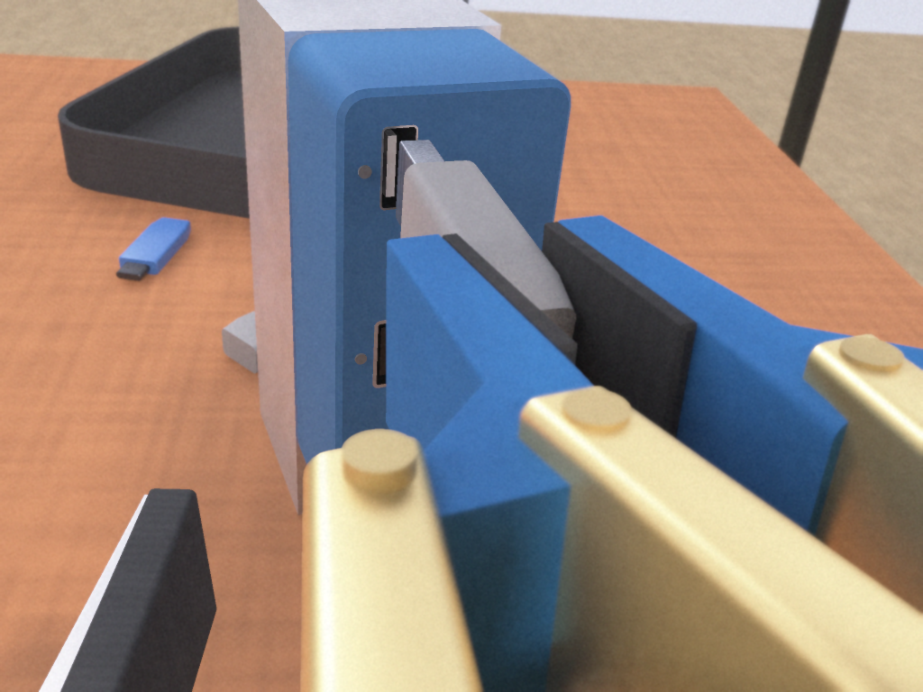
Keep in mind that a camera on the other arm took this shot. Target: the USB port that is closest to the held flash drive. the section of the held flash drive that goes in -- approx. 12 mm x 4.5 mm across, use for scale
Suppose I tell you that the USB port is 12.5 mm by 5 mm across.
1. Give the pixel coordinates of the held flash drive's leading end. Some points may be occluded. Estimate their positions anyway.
[412, 179]

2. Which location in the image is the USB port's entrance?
[398, 168]

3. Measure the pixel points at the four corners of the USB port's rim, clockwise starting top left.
[383, 128], [416, 126], [412, 205], [381, 208]

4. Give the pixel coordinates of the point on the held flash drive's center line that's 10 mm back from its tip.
[432, 211]

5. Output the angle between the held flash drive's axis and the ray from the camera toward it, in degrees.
29.8

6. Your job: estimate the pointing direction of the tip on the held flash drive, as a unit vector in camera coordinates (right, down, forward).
[-0.30, -0.57, 0.76]

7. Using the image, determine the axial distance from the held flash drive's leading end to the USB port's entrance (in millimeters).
5.8

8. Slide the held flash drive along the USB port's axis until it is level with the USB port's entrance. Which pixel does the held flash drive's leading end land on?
[398, 163]

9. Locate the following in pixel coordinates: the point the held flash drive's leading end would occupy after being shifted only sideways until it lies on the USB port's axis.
[411, 183]

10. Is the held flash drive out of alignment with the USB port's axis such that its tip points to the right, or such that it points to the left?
Right

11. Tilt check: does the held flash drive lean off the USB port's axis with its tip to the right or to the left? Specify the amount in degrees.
4.7 deg right

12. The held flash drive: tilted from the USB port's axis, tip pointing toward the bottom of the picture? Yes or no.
No

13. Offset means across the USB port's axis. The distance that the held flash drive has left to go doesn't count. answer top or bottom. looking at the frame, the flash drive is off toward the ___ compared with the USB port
top

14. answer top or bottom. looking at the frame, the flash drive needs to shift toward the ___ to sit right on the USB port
bottom

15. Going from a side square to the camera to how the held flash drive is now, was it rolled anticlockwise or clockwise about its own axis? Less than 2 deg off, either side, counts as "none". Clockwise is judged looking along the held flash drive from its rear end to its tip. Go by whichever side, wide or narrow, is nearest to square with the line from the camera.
Clockwise

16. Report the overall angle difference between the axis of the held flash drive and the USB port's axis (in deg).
4.9
